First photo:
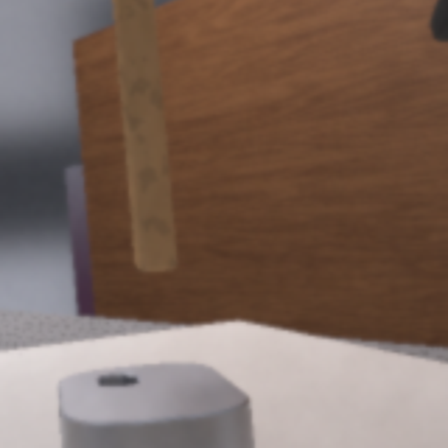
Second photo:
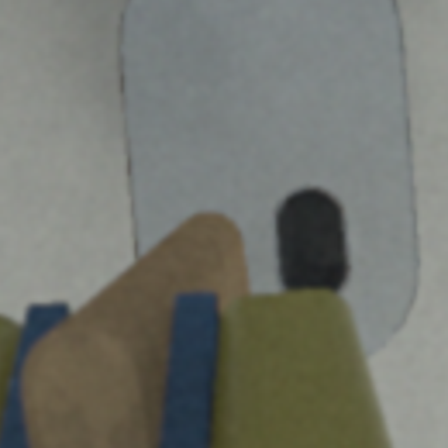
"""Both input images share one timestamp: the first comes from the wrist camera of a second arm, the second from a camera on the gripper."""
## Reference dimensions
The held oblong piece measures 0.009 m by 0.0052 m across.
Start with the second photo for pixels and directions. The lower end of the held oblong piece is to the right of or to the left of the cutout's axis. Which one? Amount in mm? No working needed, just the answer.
left, 6.7 mm
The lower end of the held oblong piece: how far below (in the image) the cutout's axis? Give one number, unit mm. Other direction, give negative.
+0.5
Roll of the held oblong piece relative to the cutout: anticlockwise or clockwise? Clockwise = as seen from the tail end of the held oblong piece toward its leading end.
anticlockwise
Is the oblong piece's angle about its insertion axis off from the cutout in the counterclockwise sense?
Yes.
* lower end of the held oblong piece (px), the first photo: [156, 269]
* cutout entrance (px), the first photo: [118, 379]
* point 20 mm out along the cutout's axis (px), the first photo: [106, 237]
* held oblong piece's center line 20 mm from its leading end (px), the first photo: [144, 130]
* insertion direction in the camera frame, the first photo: [0.08, 1.00, -0.05]
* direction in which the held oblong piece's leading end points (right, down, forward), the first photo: [0.08, 1.00, -0.05]
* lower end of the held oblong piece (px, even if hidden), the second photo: [213, 270]
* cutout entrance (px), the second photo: [310, 246]
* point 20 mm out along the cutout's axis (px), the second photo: [300, 269]
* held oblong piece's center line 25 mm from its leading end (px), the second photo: [183, 306]
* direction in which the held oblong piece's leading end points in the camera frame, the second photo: [0.00, -0.08, 1.00]
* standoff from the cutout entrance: 14.8 mm
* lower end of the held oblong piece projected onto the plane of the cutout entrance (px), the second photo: [227, 253]
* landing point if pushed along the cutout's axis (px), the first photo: [165, 374]
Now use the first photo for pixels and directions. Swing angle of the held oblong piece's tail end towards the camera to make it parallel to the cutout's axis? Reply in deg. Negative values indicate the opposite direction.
0
